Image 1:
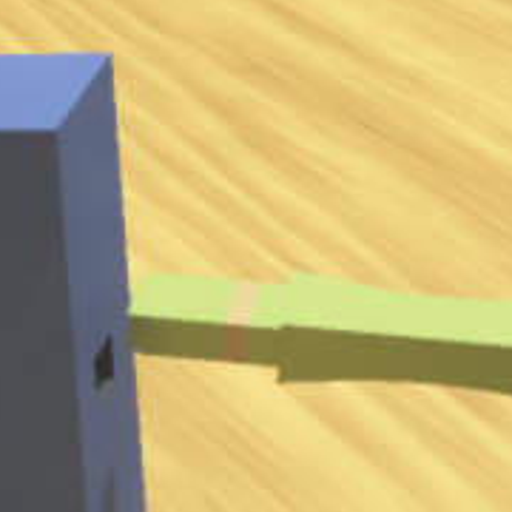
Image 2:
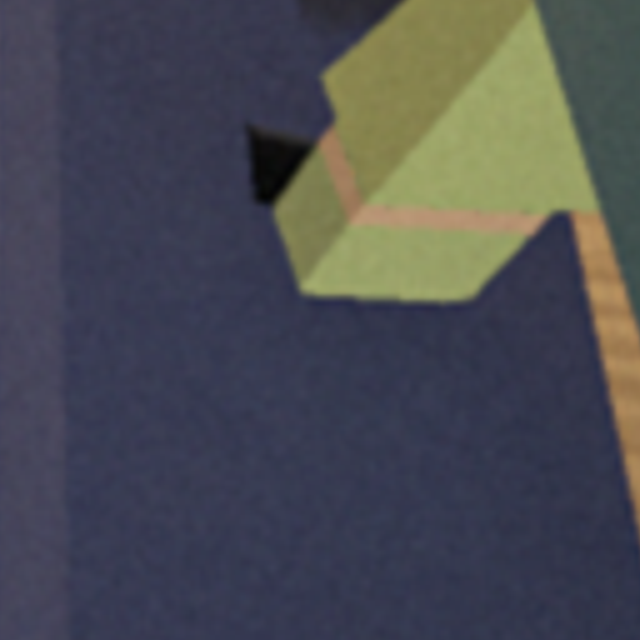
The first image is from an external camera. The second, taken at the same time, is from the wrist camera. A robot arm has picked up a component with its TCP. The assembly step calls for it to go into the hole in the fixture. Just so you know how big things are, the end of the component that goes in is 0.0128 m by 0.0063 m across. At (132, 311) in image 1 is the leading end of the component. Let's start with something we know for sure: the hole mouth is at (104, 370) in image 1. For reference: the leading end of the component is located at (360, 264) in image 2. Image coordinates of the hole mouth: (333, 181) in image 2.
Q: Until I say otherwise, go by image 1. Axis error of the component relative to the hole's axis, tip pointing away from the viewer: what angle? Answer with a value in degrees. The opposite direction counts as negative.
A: -4
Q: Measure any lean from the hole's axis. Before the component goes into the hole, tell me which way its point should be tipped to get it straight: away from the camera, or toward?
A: Away
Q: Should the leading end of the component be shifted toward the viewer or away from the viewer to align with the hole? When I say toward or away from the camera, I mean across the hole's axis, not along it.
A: away
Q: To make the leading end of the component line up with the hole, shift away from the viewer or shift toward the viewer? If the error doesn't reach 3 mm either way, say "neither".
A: neither
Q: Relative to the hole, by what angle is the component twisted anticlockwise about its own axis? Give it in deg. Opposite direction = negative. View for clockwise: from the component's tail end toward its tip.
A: 10
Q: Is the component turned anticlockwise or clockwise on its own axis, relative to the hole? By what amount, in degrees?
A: 10° anticlockwise
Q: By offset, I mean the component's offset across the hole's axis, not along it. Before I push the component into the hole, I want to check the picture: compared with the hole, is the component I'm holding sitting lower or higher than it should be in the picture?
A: higher
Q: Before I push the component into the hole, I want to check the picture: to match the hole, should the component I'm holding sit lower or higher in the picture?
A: lower
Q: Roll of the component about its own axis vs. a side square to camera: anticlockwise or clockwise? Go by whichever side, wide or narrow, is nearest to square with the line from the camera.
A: anticlockwise
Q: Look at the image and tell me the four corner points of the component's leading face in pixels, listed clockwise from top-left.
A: (138, 278), (137, 309), (126, 345), (127, 313)
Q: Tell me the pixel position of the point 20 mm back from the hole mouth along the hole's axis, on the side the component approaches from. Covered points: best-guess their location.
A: (243, 368)
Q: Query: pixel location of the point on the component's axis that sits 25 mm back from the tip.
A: (308, 328)
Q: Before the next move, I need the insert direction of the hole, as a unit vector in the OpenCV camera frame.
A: [-0.99, 0.01, 0.13]
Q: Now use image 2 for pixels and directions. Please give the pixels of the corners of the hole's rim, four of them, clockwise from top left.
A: (245, 122), (412, 159), (425, 243), (252, 203)
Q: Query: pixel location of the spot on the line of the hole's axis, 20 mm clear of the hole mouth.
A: (433, 99)
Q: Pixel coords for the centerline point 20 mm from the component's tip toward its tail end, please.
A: (452, 151)
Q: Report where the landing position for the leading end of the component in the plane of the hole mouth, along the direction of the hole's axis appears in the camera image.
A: (338, 280)
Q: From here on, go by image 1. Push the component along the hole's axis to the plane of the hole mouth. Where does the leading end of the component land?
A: (100, 312)
